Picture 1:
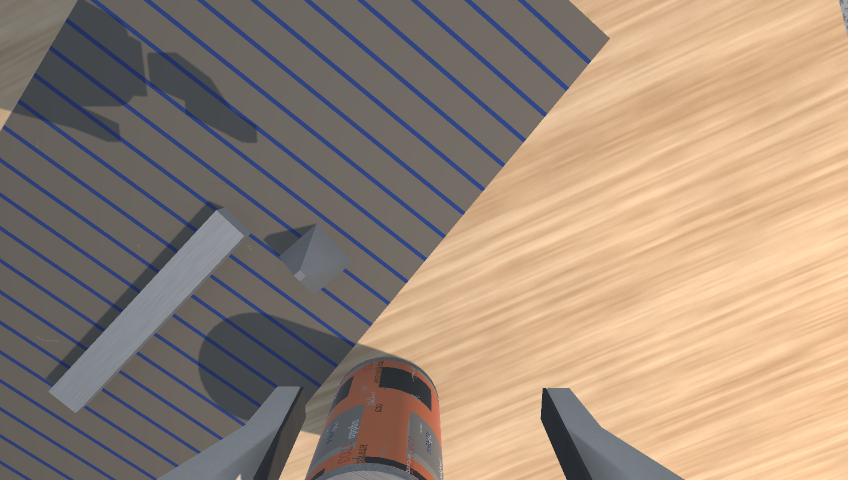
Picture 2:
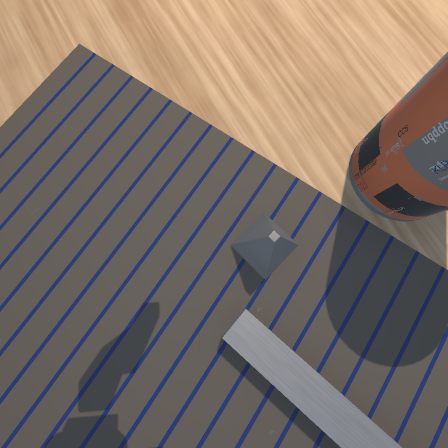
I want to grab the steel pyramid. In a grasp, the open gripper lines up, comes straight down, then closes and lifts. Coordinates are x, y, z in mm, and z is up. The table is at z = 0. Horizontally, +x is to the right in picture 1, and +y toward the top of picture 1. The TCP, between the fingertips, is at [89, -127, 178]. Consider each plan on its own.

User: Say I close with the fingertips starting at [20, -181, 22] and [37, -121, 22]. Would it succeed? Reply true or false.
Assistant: false

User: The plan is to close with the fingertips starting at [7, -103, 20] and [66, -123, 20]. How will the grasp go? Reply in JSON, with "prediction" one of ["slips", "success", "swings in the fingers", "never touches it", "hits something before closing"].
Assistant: {"prediction": "never touches it"}

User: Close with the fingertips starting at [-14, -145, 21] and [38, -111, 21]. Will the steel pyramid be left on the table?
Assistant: No.
